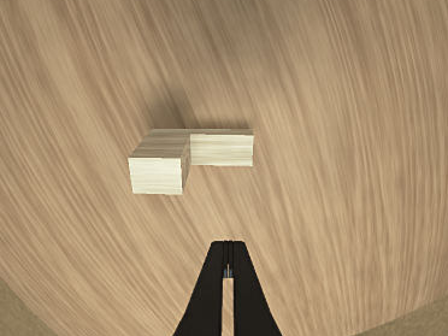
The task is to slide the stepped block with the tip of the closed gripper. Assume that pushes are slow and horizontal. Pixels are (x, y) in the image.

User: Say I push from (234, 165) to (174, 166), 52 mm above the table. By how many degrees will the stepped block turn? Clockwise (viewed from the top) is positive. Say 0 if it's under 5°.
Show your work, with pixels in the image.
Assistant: In the image, it goes mostly left.
The center of mass is at (180, 154). Projected to the push's height, it's at (175, 166).
The push's line passes through the center of mass.
Pushing left, through the center of mass, slides it with almost no turn.
Answer: 0
